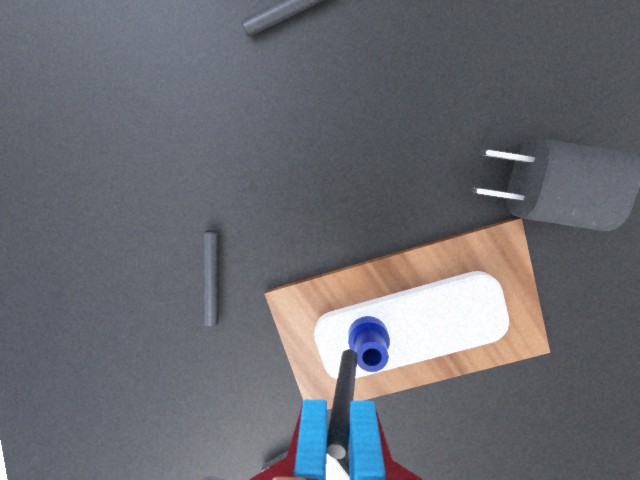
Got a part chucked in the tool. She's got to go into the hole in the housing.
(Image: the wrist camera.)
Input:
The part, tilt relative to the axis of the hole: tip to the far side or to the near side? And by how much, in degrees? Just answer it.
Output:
Near side, 4°
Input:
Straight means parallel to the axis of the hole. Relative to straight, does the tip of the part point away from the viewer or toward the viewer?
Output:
toward
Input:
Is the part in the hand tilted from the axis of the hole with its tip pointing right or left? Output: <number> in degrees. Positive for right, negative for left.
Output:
7
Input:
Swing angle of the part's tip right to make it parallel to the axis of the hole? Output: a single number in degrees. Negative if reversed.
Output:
-7
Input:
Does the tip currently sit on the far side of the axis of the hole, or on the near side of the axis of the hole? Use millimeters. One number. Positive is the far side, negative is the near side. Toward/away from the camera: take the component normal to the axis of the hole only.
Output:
-3
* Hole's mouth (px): (371, 357)
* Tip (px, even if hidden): (349, 355)
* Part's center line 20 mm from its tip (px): (343, 396)
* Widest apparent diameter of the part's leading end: 13 px
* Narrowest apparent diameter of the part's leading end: 11 px
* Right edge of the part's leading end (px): (356, 355)
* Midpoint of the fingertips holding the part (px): (338, 433)
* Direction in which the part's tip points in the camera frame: [0.16, -0.30, 0.94]
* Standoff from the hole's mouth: 2 mm
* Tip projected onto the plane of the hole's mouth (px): (349, 351)
